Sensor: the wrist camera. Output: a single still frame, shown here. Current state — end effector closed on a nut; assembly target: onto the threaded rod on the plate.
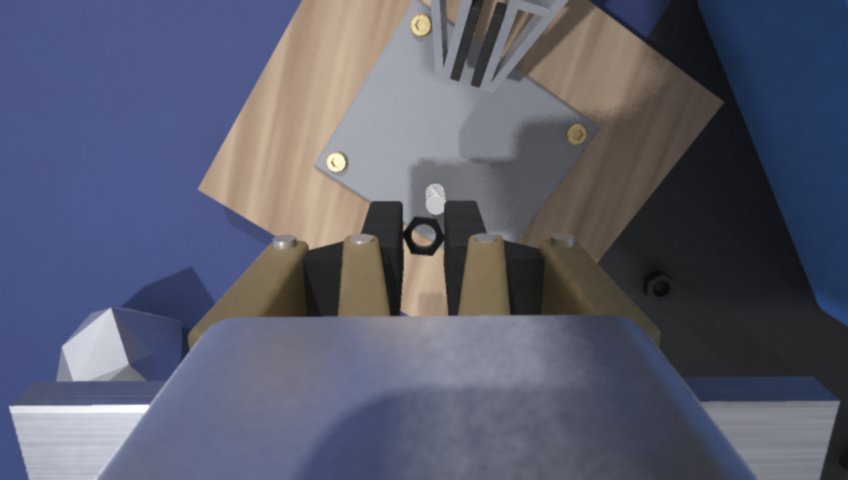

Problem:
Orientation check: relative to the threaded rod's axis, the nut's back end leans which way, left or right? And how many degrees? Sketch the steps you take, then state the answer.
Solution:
Leading end at (423, 234)
10 mm back along its center line: (423, 238)
If it were straight, that would be at (423, 246)
The difference has a component of 0.0 px left
At about 4.06 px/mm, that's 0.0 / 4.06 = 0.0 mm
Its back end leans asin(0.0 / 10) = 0° that way
=> 0 deg
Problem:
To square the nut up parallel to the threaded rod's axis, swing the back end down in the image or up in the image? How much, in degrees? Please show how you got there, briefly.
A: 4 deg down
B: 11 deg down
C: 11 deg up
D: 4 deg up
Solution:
Leading end at (423, 234)
10 mm back along its center line: (423, 238)
If it were straight, that would be at (423, 246)
The difference has a component of 7.4 px up in the image
At about 3.87 px/mm, that's 7.4 / 3.87 = 1.9 mm
Its back end leans asin(1.9 / 10) = 11° that way, so its leading end points down in the image
=> B
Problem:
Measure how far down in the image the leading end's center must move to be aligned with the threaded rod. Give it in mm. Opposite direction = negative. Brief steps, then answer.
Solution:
Leading end at (423, 234), threaded rod at (436, 205)
Gap along the axis ≈ 16.2 mm
Pushed straight on, it lands at (423, 218)
Its miss has a component of 12.7 px down in the image
Scale that way ≈ 3.36 px/mm
Offset = 12.7 / 3.36 = 3.8 mm
=> -3.8
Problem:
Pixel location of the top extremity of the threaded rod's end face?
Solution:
(436, 195)
